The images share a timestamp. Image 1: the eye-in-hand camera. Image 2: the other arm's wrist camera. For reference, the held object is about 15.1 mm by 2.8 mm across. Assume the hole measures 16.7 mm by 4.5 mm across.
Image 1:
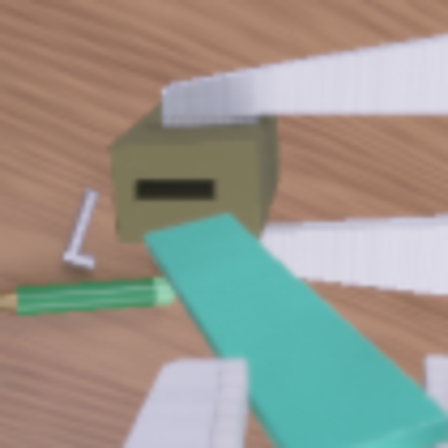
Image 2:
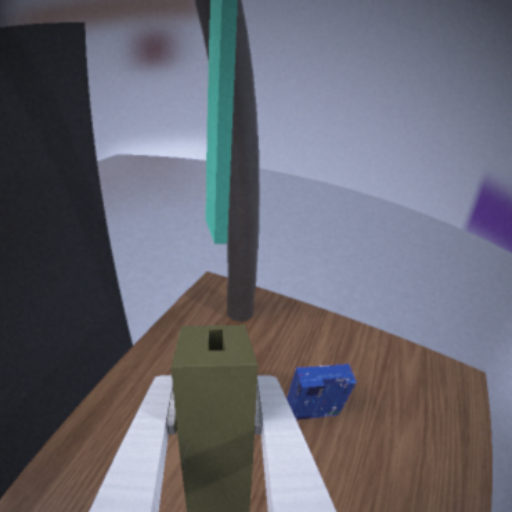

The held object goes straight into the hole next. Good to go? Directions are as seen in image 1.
Not yet. Swing the held object's rear end 20.4 deg to the left, pivoting on its leading end. Twist it 8.0 deg clockwise, as seen from its rear end. Shift the held object 7.7 mm to the left. Then slide it straight in.

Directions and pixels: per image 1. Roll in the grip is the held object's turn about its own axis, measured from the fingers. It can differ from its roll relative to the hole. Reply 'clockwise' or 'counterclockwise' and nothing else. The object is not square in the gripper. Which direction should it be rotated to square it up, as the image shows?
clockwise
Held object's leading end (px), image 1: (187, 231)
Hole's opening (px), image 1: (174, 190)
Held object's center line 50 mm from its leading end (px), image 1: (265, 323)
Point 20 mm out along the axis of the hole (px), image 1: (155, 216)
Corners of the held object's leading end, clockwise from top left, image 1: (143, 234), (227, 212), (230, 228), (146, 249)
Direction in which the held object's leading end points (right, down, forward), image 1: [-0.33, -0.24, 0.91]
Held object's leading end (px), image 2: (215, 231)
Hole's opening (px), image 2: (216, 339)
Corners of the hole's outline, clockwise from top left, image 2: (208, 329), (222, 329), (225, 350), (208, 350)
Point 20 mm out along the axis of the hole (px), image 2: (215, 270)
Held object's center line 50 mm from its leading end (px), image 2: (222, 20)
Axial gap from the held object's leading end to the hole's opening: 30.7 mm
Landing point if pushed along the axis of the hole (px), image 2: (217, 349)
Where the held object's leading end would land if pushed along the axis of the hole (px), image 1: (211, 188)

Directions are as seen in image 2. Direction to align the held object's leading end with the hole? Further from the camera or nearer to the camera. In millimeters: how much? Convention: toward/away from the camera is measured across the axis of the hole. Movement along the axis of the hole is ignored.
Further, 7.7 mm

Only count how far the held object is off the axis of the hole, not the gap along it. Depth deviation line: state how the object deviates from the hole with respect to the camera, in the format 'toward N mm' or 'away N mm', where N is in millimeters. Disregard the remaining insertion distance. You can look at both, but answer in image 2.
toward 7.7 mm
